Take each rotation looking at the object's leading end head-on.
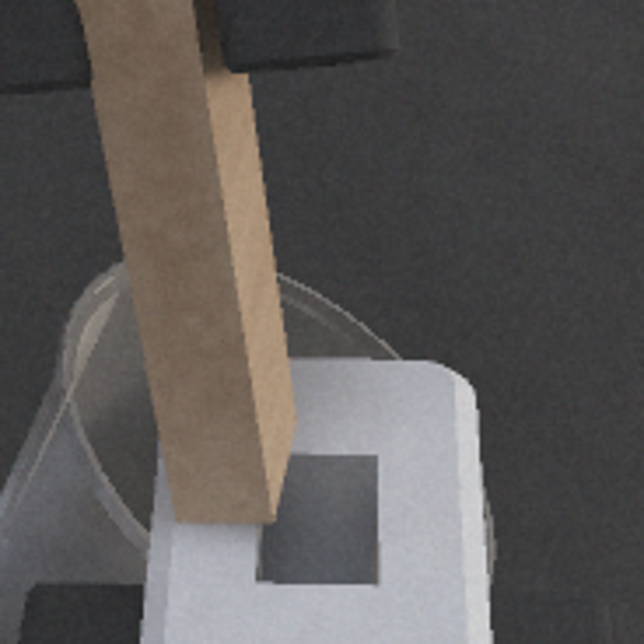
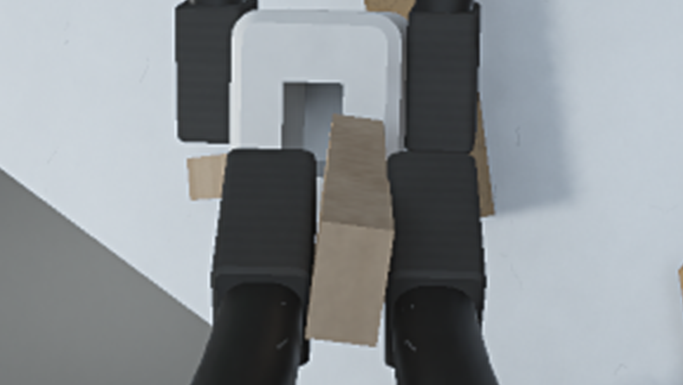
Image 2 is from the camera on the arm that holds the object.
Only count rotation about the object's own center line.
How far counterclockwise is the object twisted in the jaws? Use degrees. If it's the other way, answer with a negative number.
7

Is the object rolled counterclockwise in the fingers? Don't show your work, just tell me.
yes
